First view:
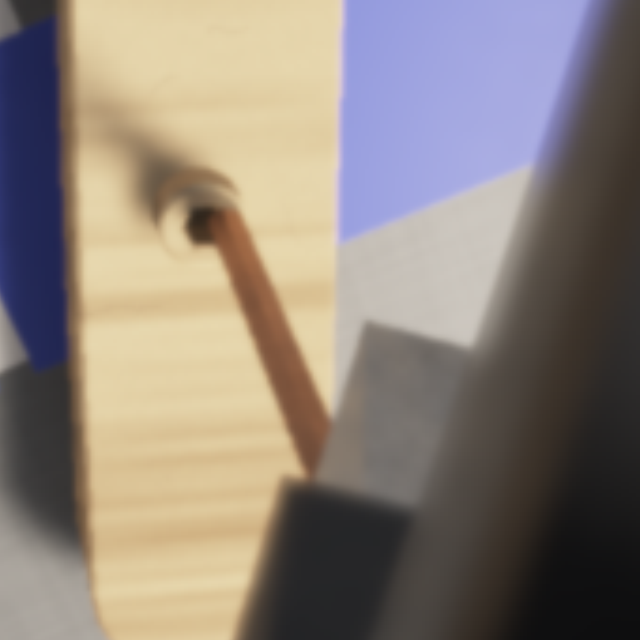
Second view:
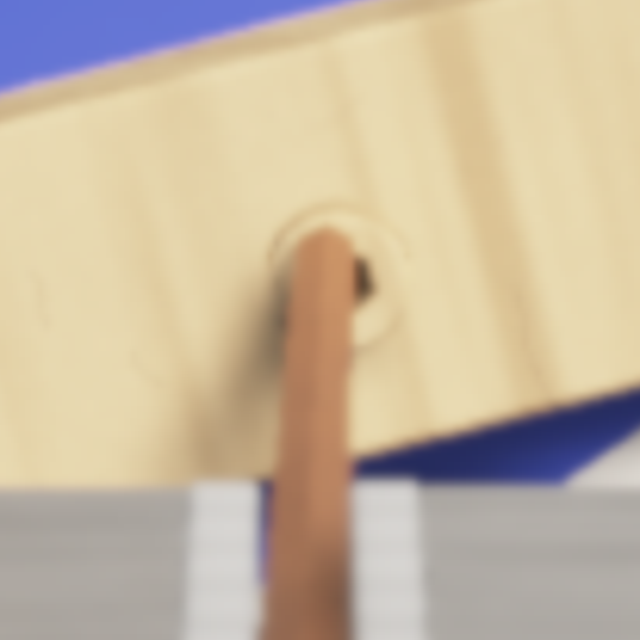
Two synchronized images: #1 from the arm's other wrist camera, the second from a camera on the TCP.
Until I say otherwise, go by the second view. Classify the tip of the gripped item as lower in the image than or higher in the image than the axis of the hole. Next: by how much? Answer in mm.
higher, 2 mm
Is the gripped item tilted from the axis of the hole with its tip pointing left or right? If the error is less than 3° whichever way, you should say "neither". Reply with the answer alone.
neither
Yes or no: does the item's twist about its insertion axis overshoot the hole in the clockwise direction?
Yes
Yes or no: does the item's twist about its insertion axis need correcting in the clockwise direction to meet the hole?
No
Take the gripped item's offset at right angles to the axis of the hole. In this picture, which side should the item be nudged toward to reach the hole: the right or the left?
It should be nudged toward the right.
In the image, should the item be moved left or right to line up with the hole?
Right
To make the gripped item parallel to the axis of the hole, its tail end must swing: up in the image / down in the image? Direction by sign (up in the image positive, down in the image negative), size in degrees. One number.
0.3
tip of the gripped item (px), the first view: (226, 224)
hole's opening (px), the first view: (203, 227)
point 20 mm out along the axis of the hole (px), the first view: (242, 335)
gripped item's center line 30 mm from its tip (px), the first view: (293, 388)
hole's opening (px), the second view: (339, 285)
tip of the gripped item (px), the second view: (325, 253)
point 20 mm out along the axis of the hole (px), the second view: (344, 376)
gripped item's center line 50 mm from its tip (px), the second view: (310, 530)
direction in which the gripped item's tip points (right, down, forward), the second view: [0.02, -0.24, 0.97]
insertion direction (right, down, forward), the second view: [0.00, -0.23, 0.97]
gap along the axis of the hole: 0 mm
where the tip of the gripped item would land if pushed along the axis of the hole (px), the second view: (325, 252)
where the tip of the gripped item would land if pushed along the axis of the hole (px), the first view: (226, 223)
